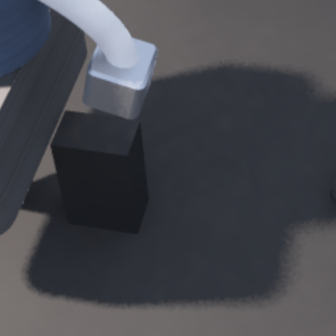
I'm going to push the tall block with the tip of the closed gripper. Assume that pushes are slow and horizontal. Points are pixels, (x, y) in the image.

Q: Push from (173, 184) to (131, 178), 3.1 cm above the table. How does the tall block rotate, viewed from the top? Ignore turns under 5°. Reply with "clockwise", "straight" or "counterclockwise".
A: straight
